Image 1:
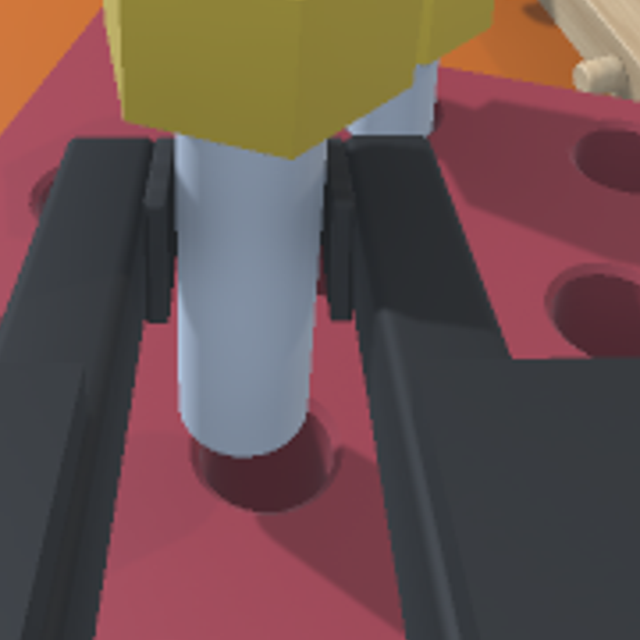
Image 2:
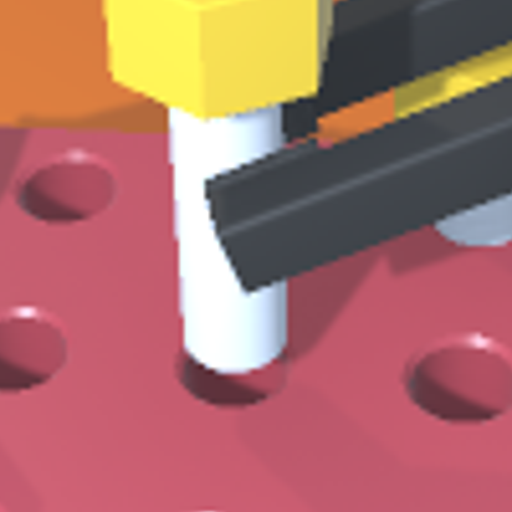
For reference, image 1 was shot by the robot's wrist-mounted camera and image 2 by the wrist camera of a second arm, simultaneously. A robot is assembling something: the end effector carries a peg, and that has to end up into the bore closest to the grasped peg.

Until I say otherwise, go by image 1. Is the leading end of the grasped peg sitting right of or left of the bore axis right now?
Left
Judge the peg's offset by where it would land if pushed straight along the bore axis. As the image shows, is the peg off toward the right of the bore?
No
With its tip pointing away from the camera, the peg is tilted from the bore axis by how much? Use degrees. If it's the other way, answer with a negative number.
+2.0
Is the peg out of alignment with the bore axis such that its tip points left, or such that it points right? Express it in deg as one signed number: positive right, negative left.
-1.4
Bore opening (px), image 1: (266, 446)
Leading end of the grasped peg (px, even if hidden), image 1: (243, 405)
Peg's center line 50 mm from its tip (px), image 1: (253, 74)
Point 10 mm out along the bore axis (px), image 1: (266, 391)
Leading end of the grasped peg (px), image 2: (235, 340)
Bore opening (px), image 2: (235, 363)
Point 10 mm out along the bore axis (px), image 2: (231, 317)
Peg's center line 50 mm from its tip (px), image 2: (224, 68)
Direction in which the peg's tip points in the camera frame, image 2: [0.03, 0.72, 0.69]
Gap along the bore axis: 7.6 mm
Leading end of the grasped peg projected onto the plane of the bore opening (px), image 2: (238, 375)
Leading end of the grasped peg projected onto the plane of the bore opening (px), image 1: (243, 446)
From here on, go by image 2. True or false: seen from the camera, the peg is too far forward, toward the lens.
True
